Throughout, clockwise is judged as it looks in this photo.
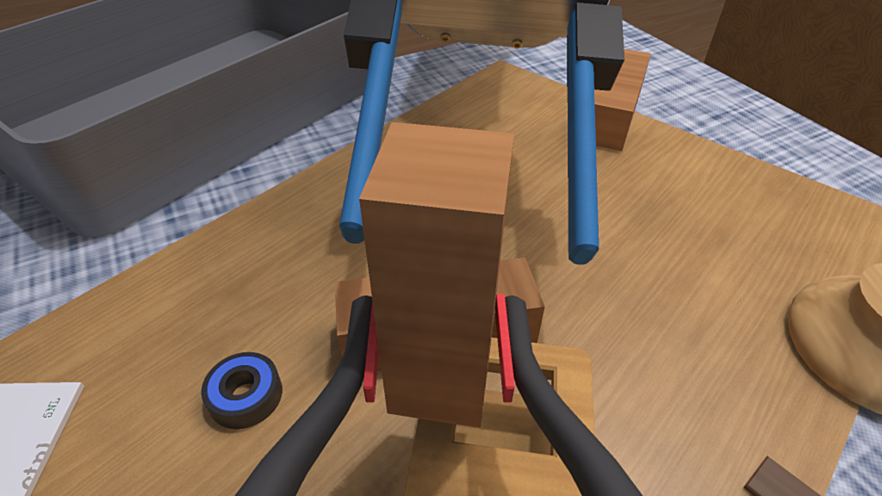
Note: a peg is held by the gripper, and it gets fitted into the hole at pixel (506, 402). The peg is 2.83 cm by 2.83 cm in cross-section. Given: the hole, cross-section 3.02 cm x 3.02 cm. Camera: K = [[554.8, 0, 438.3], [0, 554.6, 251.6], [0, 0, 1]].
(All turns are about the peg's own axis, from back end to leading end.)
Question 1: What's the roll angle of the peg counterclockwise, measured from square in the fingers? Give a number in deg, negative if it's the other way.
-10
